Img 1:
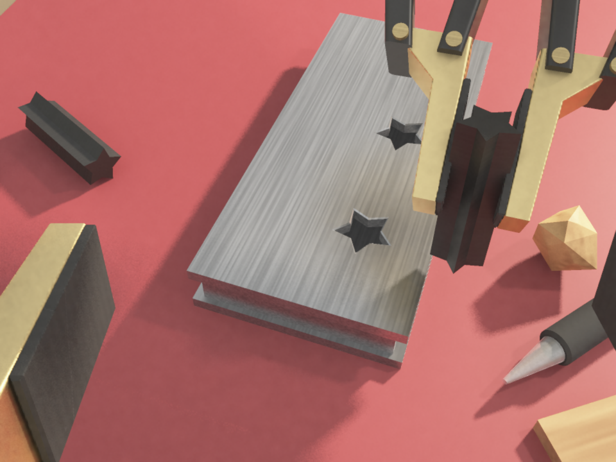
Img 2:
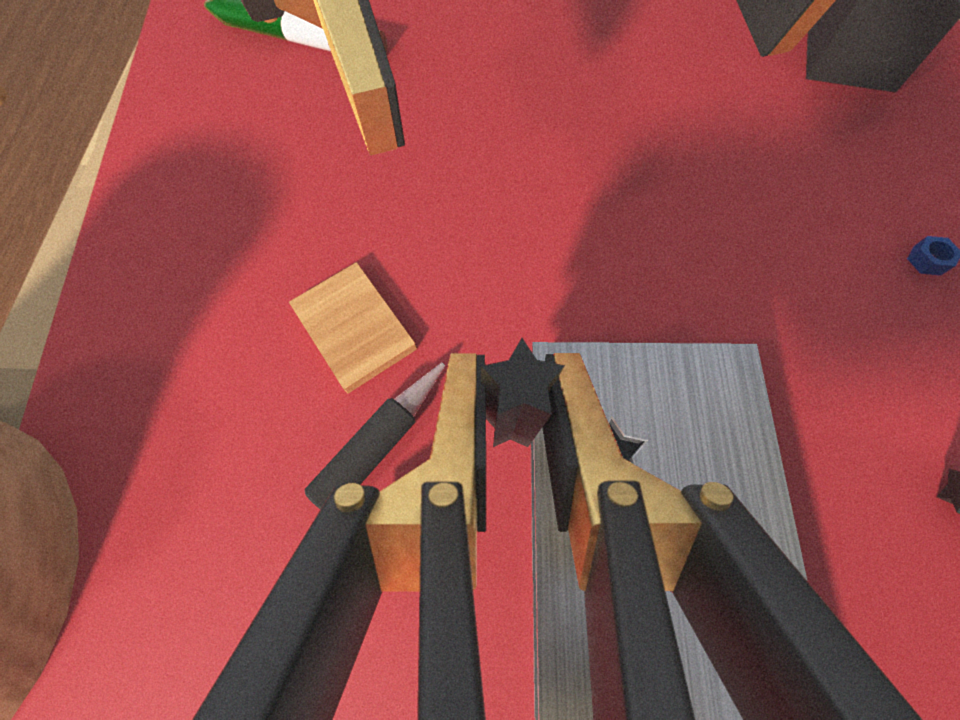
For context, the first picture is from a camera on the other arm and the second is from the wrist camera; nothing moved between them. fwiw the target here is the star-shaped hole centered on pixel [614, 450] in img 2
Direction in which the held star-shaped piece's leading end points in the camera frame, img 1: [-0.01, 0.72, 0.70]
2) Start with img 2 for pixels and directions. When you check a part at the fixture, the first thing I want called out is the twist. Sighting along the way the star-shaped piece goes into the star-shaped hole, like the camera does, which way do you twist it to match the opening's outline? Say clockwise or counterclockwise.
clockwise
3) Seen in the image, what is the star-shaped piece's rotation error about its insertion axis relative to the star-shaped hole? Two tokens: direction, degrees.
anticlockwise 2
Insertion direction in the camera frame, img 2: [0.04, 0.38, 0.92]
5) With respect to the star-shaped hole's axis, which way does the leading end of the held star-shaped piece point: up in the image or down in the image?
Up
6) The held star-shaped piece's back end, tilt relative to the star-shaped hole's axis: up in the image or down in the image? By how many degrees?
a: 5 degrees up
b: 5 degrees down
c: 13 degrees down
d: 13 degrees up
b
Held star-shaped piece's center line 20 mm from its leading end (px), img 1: (469, 206)
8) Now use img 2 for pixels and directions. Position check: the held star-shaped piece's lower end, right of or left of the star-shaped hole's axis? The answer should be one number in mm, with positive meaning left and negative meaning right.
31.2
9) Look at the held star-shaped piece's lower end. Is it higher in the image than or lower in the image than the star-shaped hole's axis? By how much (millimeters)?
6.8 mm higher
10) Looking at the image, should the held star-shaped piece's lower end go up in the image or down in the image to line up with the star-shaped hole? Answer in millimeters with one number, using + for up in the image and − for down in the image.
-6.8
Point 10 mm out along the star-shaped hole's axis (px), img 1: (366, 210)
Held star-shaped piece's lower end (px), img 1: (457, 254)
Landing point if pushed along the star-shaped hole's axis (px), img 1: (453, 268)
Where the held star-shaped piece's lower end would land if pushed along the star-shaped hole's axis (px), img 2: (509, 429)
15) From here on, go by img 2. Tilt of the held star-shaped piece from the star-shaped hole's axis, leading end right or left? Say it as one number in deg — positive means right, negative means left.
-2
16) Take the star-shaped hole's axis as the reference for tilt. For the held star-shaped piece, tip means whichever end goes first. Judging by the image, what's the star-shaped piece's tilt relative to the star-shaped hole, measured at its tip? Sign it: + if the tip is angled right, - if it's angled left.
-2°
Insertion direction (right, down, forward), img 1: [-0.01, 0.65, 0.76]
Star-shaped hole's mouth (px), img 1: (364, 230)
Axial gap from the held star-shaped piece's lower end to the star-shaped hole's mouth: 7.3 mm
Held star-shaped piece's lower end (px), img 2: (509, 423)
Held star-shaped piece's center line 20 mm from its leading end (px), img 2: (514, 409)
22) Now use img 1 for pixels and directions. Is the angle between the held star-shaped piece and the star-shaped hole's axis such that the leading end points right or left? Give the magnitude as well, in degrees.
1 degree right
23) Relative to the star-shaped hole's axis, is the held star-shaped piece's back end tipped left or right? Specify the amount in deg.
1 degree left
